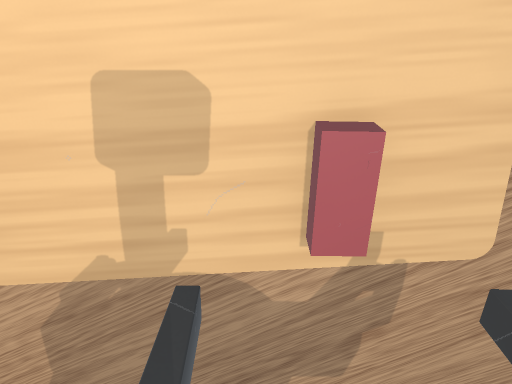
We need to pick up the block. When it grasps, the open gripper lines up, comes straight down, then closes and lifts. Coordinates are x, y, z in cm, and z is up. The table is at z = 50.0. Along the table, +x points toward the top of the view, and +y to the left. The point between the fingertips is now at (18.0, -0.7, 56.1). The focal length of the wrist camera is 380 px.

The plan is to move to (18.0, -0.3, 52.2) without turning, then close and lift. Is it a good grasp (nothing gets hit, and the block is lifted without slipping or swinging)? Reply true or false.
false

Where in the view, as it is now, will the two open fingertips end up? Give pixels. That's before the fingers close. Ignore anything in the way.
(202, 223) and (405, 226)

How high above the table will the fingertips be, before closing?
2.2 cm
